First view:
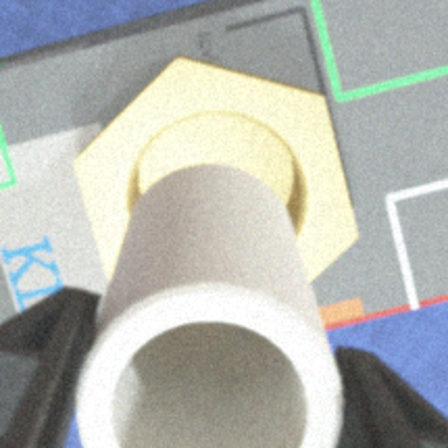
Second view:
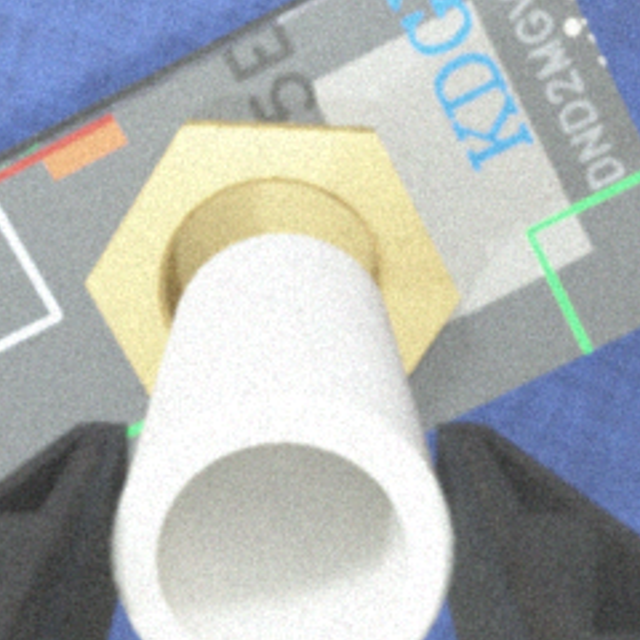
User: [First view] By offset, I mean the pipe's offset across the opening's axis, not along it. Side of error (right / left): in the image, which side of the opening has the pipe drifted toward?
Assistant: Left

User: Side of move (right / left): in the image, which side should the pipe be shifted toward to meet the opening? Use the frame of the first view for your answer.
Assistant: Right
